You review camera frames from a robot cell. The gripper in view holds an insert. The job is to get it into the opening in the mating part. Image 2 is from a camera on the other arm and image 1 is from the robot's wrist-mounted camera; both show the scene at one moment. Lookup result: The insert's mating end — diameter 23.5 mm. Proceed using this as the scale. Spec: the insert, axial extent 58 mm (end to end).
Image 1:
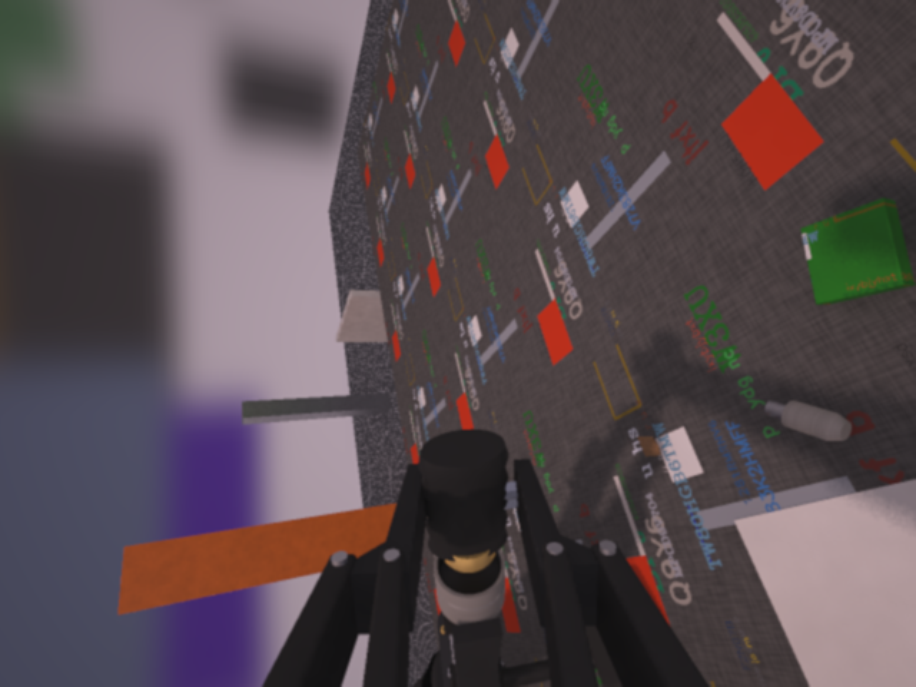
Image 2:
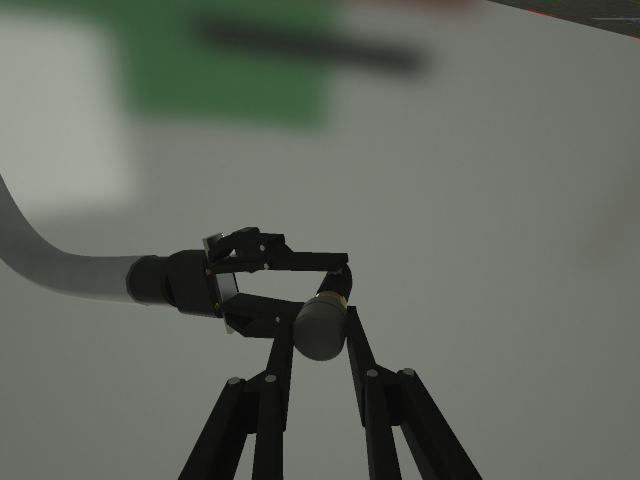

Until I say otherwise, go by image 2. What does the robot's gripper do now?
It's lined up and straight, so guide it straight in.
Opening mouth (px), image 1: (469, 563)
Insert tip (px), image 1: (468, 548)
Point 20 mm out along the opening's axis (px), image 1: (467, 533)
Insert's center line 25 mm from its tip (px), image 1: (466, 509)
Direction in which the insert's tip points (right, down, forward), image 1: [0.05, 0.86, 0.51]
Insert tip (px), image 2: (327, 311)
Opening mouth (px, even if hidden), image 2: (324, 318)
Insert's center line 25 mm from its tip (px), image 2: (333, 295)
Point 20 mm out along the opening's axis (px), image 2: (330, 304)
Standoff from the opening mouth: 10.2 mm
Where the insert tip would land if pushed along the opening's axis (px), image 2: (324, 318)
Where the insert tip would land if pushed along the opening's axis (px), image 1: (469, 563)
